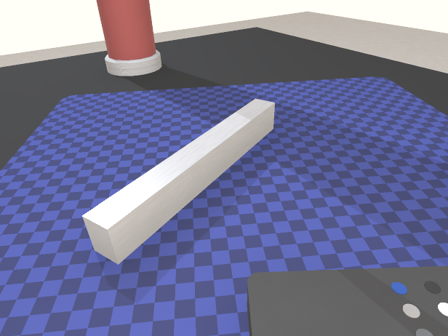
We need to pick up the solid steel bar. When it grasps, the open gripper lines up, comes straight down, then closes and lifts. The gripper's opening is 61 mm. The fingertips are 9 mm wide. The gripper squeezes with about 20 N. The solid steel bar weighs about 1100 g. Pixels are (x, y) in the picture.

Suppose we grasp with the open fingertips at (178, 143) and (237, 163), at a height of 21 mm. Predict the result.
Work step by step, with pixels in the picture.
Way in: clear.
The fingers overlap it by 8 mm from their tips.
Width at the pads: 22 mm
Once gripped, the pads press on it head-on.
Weight: about 1100 g
Center of mass: (204, 160), 1 mm horizontally from the middle of where it's gripped
The pads can hold that.
Answer: It's held firmly, and lifts cleanly.
